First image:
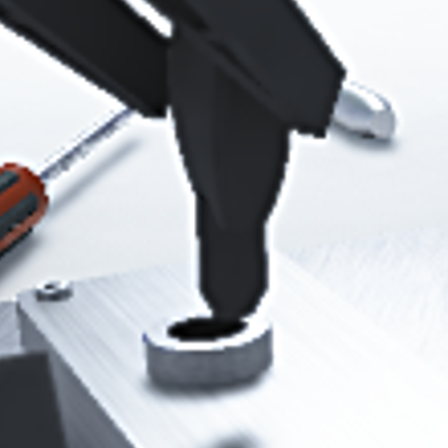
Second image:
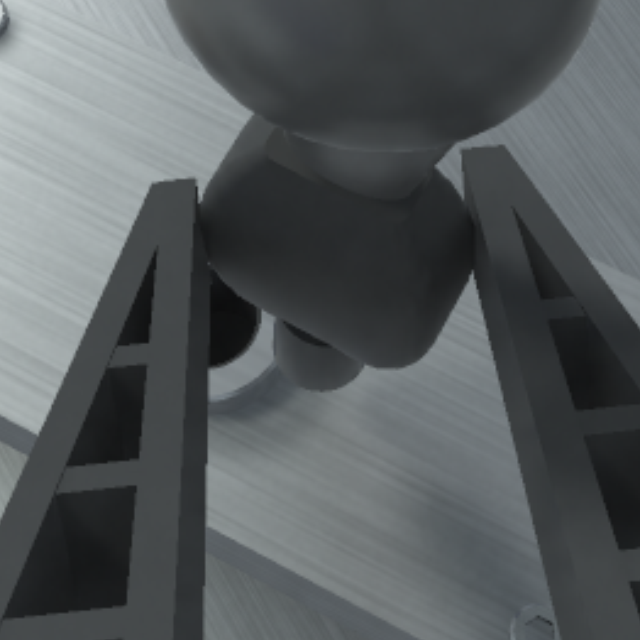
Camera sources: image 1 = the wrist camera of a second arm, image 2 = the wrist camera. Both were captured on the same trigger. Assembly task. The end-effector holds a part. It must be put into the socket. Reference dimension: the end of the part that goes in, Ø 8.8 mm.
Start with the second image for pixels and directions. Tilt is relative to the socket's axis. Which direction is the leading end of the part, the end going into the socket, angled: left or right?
left
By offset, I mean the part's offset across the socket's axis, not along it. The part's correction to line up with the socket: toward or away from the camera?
Away
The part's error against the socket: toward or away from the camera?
Toward
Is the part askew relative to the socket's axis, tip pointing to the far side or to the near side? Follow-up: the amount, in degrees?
2 degrees to the far side
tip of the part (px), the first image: [233, 310]
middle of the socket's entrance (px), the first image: [207, 328]
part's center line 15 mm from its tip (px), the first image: [231, 198]
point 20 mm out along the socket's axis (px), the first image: [193, 183]
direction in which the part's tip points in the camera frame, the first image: [-0.02, 0.90, 0.43]
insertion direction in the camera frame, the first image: [0.05, 0.93, 0.37]
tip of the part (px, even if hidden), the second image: [319, 355]
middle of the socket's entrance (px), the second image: [205, 316]
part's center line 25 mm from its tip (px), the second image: [333, 258]
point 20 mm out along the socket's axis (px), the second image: [180, 239]
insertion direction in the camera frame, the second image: [0.02, 0.37, 0.93]
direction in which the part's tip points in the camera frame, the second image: [-0.07, 0.37, 0.93]
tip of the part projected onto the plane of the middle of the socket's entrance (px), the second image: [322, 376]
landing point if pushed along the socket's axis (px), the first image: [238, 358]
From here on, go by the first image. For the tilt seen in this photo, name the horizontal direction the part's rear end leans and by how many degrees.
Right, 4°
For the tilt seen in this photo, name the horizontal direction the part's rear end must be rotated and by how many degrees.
Left, 4°
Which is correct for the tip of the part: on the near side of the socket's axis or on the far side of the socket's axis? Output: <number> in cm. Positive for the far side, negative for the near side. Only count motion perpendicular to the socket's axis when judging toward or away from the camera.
-1.26
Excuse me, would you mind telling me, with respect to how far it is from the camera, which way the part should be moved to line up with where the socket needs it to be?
Farther from the camera
